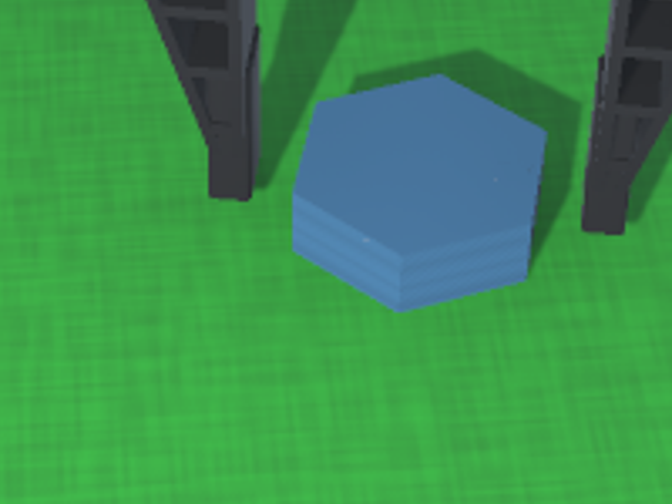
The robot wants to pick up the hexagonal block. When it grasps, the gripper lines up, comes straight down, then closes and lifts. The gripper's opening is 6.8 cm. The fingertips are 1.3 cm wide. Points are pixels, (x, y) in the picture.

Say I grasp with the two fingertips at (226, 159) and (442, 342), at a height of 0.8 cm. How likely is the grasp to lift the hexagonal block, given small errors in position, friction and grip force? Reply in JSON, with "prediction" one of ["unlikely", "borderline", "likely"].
{"prediction": "borderline"}
